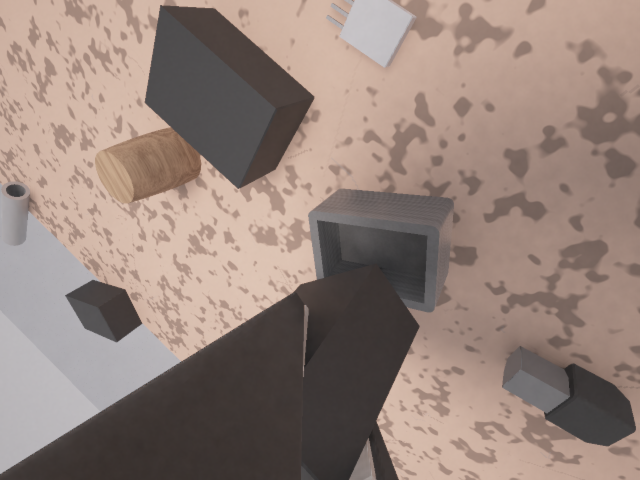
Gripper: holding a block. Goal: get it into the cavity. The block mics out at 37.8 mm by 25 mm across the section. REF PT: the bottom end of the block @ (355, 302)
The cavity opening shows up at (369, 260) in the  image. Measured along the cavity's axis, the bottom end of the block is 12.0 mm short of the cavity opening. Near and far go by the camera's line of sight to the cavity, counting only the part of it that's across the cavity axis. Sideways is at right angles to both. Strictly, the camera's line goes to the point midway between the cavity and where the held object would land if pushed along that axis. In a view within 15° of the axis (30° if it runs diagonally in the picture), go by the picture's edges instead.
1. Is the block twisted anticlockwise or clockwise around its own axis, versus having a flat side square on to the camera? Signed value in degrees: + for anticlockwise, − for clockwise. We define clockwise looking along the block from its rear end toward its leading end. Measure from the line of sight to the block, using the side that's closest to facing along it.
-31
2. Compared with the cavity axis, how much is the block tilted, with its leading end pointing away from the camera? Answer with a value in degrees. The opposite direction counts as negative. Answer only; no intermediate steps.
-8
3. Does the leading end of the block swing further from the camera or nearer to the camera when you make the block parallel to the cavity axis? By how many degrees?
8° further
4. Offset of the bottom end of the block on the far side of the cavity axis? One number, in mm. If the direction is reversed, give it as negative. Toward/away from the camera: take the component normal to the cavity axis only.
8.7
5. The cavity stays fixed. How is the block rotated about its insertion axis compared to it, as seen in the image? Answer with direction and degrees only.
counterclockwise 31 degrees
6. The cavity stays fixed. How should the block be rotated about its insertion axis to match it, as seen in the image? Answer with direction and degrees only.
clockwise 31 degrees
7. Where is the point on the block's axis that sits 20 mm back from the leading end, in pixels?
(325, 346)
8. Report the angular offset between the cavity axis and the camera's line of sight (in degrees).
39
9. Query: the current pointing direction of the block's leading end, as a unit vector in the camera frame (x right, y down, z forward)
[0.52, -0.56, 0.65]
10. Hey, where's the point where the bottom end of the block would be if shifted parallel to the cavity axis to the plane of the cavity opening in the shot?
(368, 282)
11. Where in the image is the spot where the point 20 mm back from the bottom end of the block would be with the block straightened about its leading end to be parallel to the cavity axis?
(327, 342)
